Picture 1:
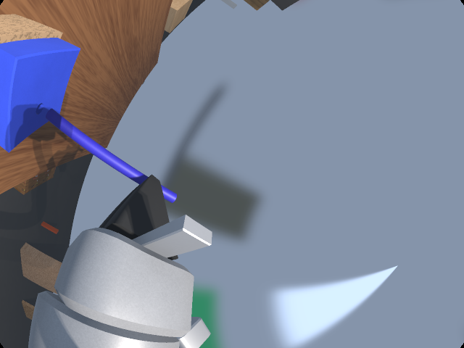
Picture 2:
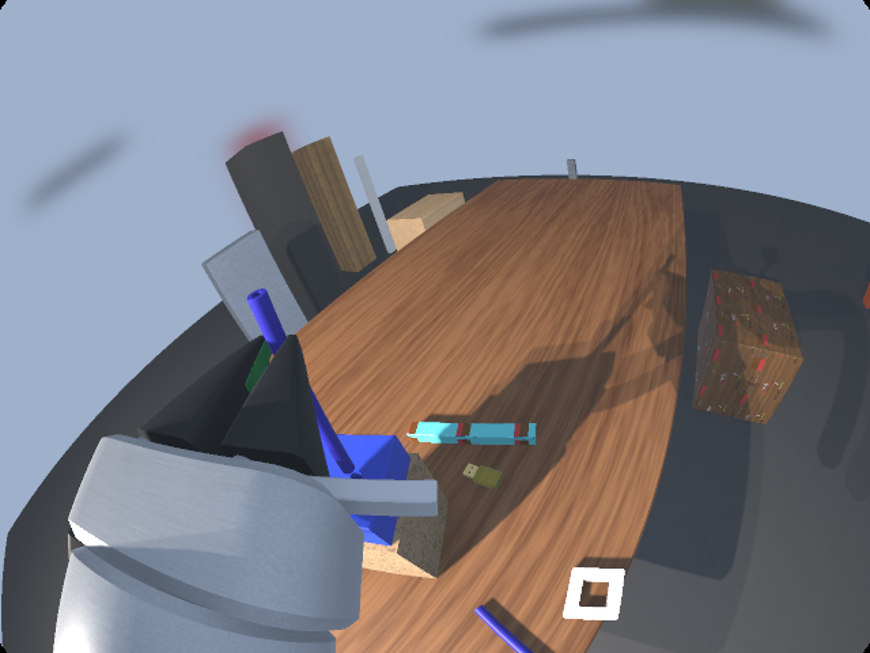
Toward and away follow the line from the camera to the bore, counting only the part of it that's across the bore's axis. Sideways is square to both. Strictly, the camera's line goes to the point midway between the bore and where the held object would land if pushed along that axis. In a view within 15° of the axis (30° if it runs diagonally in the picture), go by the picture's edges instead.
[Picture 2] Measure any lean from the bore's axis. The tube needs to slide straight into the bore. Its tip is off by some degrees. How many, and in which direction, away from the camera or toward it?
6.5 degrees, away from the camera.

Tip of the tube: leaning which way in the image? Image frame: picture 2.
Left

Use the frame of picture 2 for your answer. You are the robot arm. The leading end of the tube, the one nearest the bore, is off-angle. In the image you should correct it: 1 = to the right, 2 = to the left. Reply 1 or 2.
1

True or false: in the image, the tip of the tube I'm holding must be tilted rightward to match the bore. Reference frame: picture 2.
True
